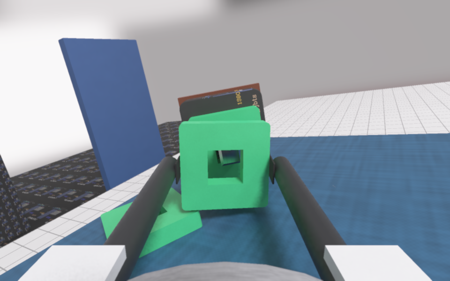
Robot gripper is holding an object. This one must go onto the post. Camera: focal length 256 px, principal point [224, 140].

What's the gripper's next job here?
Swing the object's rear end 3° to the left and 2° away from the viewer, pivoting on its leading end. Roll it 10° anticlockwise, as seen from its rear end. Shift the object 5 mm to the right. Then push it straight on.
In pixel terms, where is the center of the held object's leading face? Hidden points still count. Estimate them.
[223, 162]
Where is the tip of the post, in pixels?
[230, 154]
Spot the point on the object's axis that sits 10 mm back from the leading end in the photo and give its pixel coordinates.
[225, 166]
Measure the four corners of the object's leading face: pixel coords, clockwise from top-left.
[180, 121], [265, 120], [263, 199], [183, 202]
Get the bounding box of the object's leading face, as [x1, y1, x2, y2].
[180, 120, 265, 202]
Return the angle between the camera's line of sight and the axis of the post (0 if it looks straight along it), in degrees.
17°
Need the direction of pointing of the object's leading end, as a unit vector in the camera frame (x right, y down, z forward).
[-0.09, -0.19, 0.98]
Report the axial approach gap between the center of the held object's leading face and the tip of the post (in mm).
13 mm
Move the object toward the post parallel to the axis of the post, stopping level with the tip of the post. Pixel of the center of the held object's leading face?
[223, 156]
